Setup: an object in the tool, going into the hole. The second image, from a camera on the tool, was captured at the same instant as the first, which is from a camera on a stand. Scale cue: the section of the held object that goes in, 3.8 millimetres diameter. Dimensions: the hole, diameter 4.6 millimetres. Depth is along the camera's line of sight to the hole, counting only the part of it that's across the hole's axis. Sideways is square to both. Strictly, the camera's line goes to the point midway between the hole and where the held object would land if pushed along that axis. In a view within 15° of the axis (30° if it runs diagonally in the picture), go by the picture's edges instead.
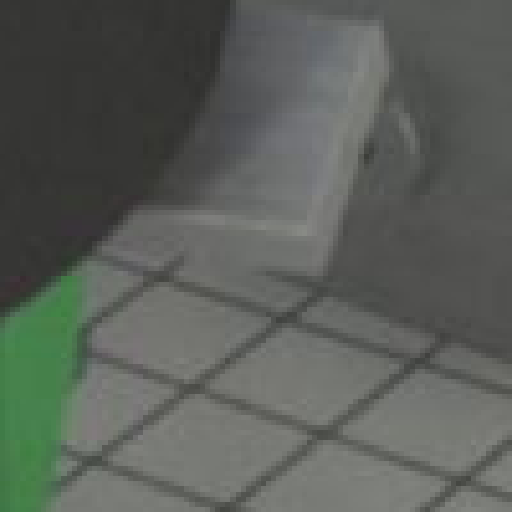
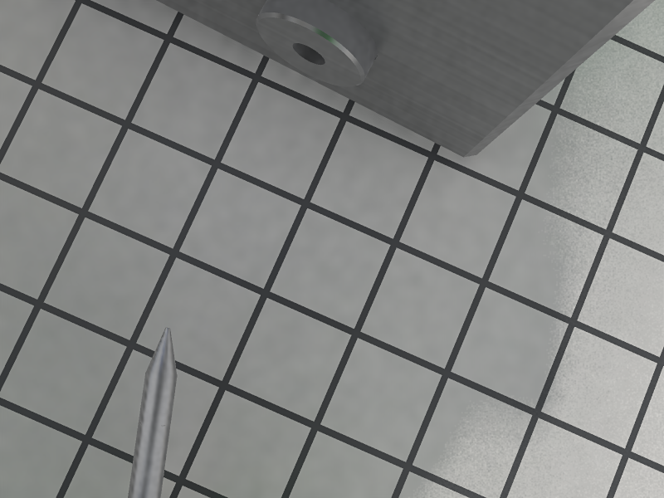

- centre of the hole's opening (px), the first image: (352, 142)
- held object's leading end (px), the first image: (90, 331)
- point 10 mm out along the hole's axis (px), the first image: (285, 184)
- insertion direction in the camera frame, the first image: [0.62, -0.41, 0.67]
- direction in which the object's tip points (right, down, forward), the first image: [0.31, -0.47, 0.83]
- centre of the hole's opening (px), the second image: (308, 54)
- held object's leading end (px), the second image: (167, 327)
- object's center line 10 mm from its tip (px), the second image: (156, 409)
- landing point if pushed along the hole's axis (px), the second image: (309, 61)
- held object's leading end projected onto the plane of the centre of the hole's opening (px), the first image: (353, 164)
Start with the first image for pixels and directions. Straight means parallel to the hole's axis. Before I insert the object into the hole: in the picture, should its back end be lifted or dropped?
Lifted
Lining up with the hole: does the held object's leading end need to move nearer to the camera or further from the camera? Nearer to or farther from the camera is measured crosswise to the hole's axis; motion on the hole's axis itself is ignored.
nearer
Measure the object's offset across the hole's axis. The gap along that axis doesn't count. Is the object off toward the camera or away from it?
away
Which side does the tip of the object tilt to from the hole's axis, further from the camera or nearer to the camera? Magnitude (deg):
further, 16.4 deg
